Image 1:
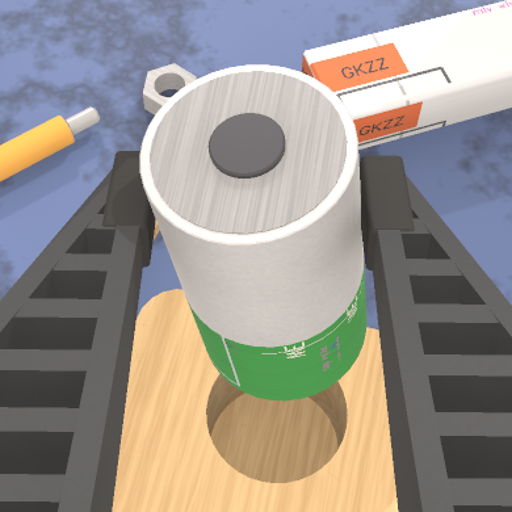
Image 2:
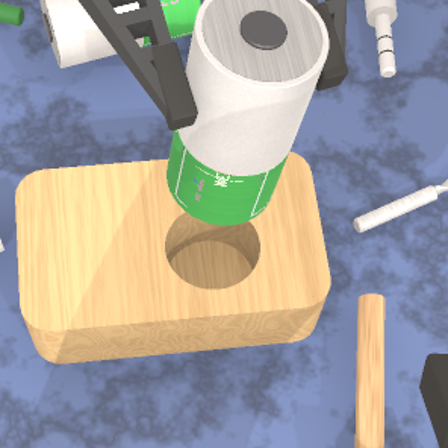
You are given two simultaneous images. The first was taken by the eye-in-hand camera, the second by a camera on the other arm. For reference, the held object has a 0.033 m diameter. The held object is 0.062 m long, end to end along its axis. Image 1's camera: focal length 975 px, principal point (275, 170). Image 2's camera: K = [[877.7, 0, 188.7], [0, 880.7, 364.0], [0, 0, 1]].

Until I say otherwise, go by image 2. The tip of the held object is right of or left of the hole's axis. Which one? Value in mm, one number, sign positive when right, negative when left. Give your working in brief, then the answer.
Leading end at (220, 179), hole at (212, 246)
Gap along the axis ≈ 45.6 mm
Pushed straight in, it lands at (213, 250)
Its miss has a component of 1.7 px right
Scale that way ≈ 2.83 px/mm
Offset = 1.7 / 2.83 = 0.6 mm
Answer: 0.6
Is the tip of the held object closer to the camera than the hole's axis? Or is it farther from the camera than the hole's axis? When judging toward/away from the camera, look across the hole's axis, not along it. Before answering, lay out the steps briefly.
Image 2: leading end at (220, 179), hole at (212, 246)
Image 1: leading end at (284, 322), hole at (277, 412)
Let g be the gap along the axis, d the offset away from image 2's camera, and s the offset to the right in image 2
s ≈ 0.6 mm
In image 2 it looks 20.2 mm out along the axis: 0.48 g + 0.88 d = 20.2
In image 1 it looks 17.5 mm out along the axis: 0.35 g - 0.89 d + 0.3 s = 17.5
Solving: g = 45.2 mm, d = -1.7 mm
Answer: Closer
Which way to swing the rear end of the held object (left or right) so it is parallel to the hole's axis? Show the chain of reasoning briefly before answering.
Leading end at (220, 179)
50 mm back along its center line: (253, 64)
If it were straight, that would be at (229, 69)
The difference has a component of 23.4 px right
At about 3.98 px/mm, that's 23.4 / 3.98 = 5.9 mm
Its rear end leans asin(5.9 / 50) = 7° that way, so its leading end points left
Answer: Left
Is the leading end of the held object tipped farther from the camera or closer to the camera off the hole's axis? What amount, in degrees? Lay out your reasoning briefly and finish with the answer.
If it were straight, the held object would be seen about 33° from end-on
It's seen about 36° from end-on
Its rear end leans 36 - 33 = 3° farther from the camera, so its leading end points closer to the camera
Answer: Closer, 3°
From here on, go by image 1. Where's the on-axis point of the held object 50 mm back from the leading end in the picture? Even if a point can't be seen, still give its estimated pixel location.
(256, 187)
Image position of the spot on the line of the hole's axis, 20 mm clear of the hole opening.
(279, 380)
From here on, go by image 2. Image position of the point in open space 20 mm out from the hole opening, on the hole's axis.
(215, 217)
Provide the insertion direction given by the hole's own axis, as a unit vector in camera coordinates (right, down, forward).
[-0.02, 0.35, 0.94]
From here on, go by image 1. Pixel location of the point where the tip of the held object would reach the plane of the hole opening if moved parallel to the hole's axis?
(277, 404)
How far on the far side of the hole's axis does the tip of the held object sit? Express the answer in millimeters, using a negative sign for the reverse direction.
1.9
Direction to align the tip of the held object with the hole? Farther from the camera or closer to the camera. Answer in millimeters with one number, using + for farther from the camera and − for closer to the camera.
-1.9
